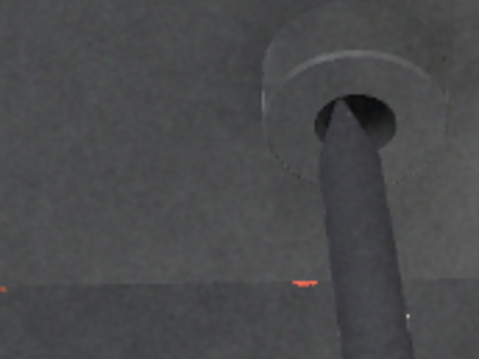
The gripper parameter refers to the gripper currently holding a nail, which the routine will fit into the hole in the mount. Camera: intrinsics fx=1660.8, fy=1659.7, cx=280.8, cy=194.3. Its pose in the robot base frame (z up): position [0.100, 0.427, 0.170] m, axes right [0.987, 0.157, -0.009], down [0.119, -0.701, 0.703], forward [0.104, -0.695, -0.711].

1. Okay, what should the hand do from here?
Tilt the nail's tail end 4.5 degrees to the left, pivoting on its tip. Move the nail 1.3 mm to the right and 2.9 mm away from the viewer. Then push it straight in.
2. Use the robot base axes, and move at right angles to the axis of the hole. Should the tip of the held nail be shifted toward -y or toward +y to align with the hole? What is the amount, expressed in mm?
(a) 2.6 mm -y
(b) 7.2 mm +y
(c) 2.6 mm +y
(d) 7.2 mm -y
a
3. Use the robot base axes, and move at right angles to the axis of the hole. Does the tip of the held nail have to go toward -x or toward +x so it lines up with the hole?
+x
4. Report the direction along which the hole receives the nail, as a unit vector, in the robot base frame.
[0.00, 0.00, -1.00]
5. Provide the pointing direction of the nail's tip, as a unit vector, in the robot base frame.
[-0.07, -0.05, -1.00]
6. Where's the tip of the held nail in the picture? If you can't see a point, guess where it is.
[340, 102]
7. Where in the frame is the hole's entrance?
[355, 125]
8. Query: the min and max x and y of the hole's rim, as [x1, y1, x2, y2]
[314, 94, 396, 155]
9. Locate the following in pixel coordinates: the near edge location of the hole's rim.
[355, 94]
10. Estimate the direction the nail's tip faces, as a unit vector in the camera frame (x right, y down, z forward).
[-0.07, -0.67, 0.74]
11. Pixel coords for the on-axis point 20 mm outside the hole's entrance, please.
[361, 295]
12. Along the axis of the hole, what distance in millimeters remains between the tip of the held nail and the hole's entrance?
0.2 mm
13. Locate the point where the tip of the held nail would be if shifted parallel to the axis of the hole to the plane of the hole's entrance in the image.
[340, 101]
